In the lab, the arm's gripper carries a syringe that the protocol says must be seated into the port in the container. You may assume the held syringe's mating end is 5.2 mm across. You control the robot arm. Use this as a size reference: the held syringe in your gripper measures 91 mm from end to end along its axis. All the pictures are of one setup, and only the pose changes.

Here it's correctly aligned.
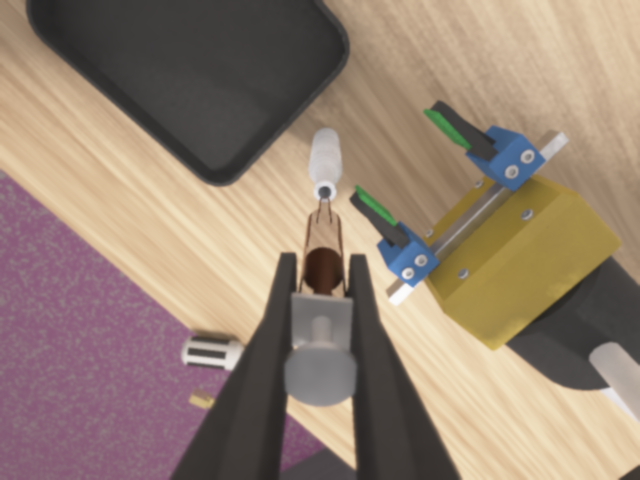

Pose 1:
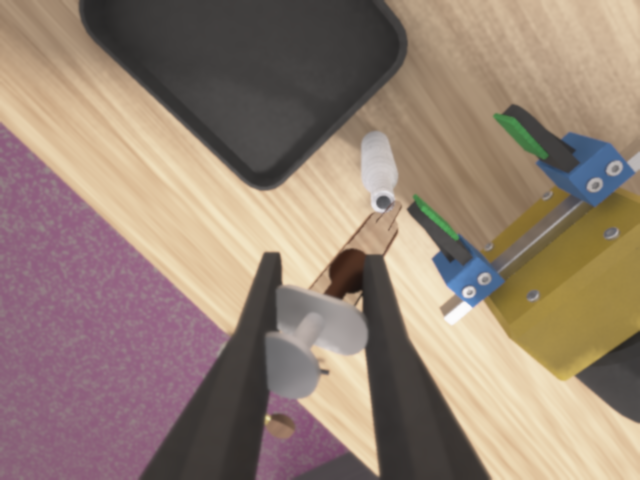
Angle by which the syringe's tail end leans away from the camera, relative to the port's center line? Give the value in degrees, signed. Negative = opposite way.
-4
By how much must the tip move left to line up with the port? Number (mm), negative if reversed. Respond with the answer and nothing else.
4.5
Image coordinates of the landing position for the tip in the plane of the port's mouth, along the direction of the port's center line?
[396, 204]
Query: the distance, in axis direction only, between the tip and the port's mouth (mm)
1.4 mm

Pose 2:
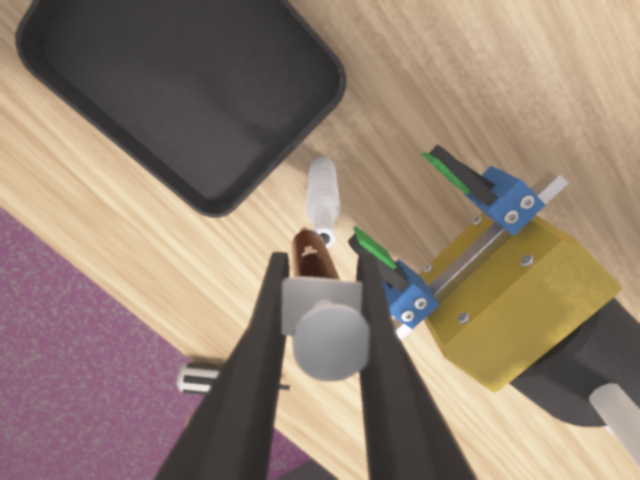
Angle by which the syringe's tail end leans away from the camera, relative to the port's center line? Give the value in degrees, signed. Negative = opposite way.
-12
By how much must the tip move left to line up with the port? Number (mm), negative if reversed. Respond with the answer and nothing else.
-7.6
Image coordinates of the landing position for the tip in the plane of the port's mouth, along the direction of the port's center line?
[304, 230]
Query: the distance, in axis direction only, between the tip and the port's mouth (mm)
2.1 mm

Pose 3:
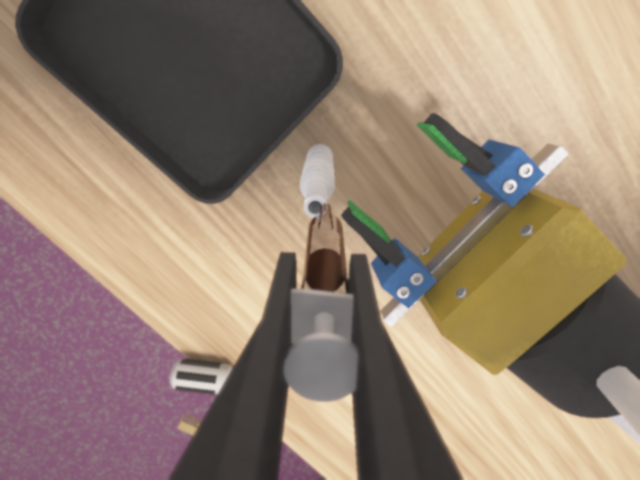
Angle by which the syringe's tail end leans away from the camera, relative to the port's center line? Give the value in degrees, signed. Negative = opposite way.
0
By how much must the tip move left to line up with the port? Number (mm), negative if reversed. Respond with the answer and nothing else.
4.1
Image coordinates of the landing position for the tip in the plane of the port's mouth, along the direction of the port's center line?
[325, 207]
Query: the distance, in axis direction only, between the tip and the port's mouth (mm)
1.4 mm

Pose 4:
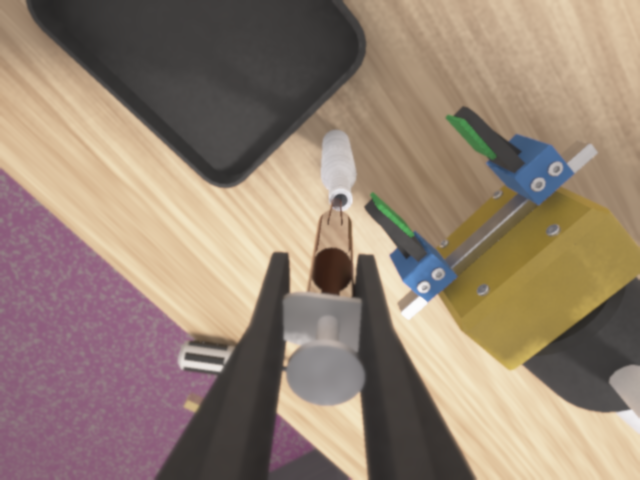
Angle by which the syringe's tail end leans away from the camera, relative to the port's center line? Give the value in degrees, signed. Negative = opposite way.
-1
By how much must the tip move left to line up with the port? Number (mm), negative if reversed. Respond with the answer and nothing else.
-1.7
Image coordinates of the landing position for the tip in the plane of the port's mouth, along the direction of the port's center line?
[336, 202]
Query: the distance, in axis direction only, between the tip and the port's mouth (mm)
0.2 mm

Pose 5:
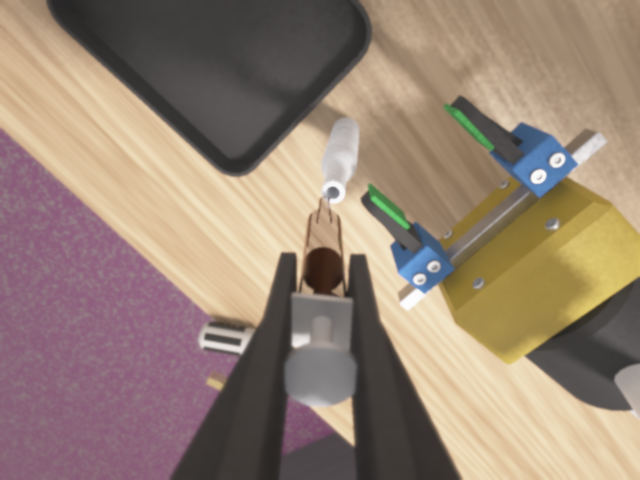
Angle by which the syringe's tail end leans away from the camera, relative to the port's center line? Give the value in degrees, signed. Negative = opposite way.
-4
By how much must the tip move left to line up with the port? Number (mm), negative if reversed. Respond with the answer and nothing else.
-2.4
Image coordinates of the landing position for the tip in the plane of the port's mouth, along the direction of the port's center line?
[325, 197]
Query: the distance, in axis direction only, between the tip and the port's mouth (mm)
3.2 mm

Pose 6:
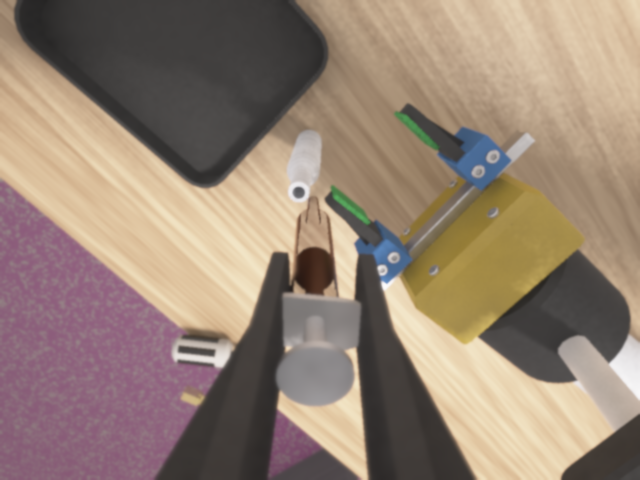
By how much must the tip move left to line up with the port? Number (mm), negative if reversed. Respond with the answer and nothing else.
6.1
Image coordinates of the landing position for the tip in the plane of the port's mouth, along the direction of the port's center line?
[314, 187]
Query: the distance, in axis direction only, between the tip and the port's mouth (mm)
16.3 mm
